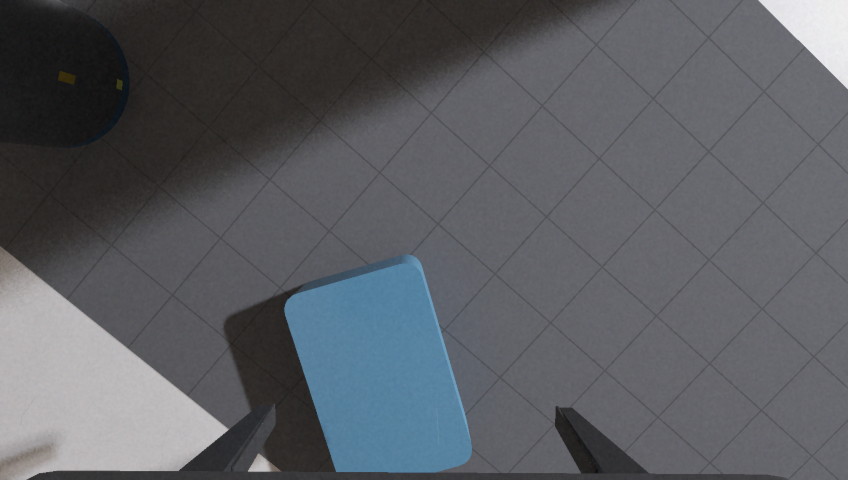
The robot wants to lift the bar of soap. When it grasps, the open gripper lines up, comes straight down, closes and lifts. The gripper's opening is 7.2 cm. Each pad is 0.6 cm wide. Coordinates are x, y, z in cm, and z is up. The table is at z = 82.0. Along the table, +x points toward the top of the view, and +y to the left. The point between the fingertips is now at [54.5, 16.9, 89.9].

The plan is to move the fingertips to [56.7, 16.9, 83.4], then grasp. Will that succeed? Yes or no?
No

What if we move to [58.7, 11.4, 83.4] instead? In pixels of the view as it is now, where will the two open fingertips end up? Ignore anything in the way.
[468, 228] and [660, 230]

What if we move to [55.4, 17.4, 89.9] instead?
[257, 378] and [539, 380]

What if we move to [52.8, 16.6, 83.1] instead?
[332, 379] and [516, 380]
